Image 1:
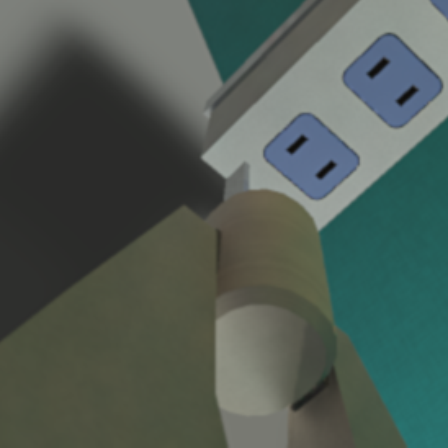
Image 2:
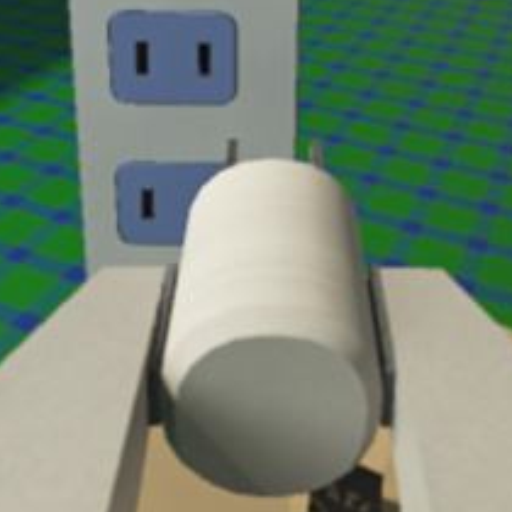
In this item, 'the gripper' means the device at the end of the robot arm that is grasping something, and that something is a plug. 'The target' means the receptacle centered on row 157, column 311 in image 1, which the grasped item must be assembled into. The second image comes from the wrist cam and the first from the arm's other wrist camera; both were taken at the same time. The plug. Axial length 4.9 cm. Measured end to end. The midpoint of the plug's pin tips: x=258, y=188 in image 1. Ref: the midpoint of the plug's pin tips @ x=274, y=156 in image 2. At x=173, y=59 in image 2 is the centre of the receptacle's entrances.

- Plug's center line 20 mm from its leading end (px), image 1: x=257, y=241
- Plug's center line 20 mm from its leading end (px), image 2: x=273, y=236
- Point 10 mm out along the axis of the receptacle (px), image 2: x=166, y=80
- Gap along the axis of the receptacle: 40 mm
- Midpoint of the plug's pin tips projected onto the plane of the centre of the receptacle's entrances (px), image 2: x=275, y=51
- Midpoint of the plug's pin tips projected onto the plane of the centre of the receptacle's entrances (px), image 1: x=258, y=118

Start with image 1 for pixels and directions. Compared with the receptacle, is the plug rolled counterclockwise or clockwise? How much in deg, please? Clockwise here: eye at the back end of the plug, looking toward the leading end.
0°

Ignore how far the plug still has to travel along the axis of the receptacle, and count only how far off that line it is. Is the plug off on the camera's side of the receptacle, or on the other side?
the camera's side

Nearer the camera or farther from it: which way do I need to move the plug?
Farther from it.

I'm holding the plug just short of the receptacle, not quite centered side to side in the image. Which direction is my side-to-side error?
Leftward.

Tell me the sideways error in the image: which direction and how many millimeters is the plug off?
Left, 15 mm

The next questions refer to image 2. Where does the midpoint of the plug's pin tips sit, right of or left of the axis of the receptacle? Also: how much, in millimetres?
20 mm right
